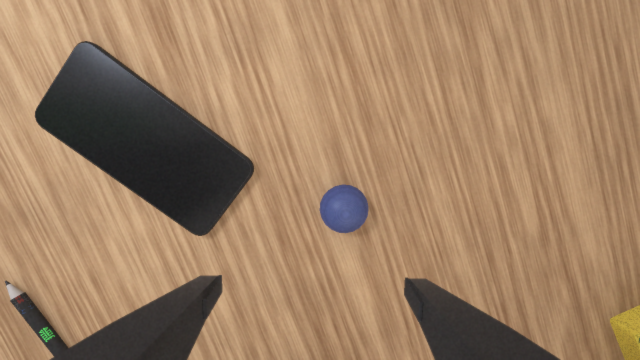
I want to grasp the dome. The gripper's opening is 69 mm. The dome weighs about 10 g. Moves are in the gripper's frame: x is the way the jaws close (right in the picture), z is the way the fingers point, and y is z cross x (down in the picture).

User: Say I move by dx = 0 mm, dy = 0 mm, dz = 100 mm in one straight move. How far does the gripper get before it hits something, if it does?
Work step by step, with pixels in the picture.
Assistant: Path of the gripper's tip: (313, 284) to (314, 215)
Height above the table: 142 mm to 42 mm
Nothing is in the way.
Answer: All the way

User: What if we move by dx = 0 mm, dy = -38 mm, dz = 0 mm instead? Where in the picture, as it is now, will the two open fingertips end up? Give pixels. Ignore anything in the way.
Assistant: (219, 183) and (410, 186)

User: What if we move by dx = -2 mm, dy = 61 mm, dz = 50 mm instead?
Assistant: (247, 343) and (369, 344)

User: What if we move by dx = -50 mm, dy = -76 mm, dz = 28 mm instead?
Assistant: (119, 82) and (281, 86)

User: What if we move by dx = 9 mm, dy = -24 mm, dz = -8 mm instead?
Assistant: (240, 229) and (442, 232)
